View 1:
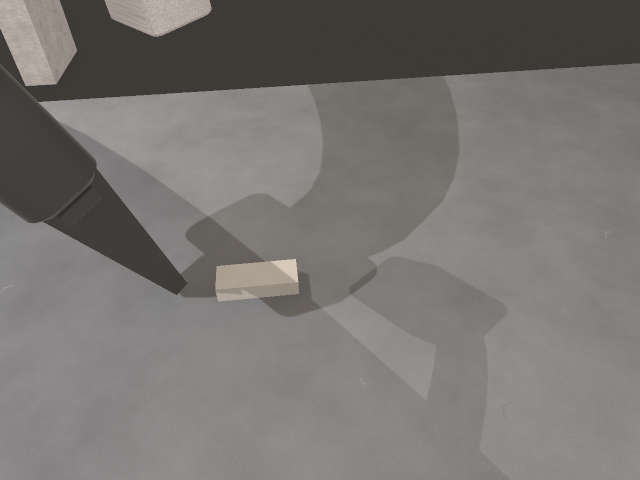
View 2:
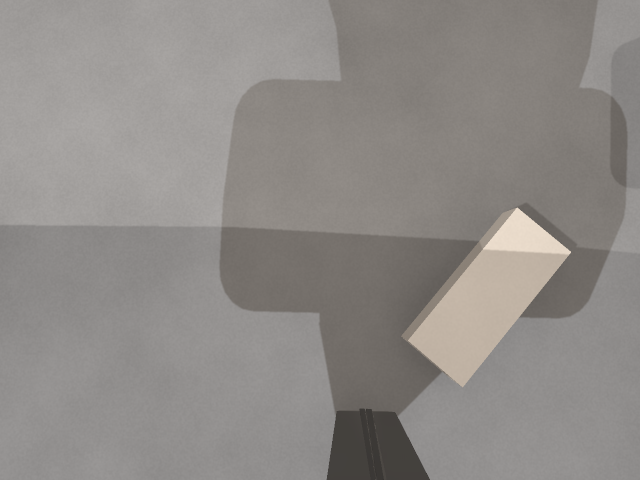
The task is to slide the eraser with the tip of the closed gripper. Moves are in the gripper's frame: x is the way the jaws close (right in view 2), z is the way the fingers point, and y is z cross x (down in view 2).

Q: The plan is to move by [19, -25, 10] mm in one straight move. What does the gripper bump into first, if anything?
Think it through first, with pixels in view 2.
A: Path of the gripper's tip: [364, 422] to [432, 328]
Height above the table: 5 mm to 5 mm
After 19 mm, a finger hits the eraser at [433, 359].
Answer: The eraser

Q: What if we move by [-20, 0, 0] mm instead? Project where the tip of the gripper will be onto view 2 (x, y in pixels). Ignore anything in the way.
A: [294, 420]
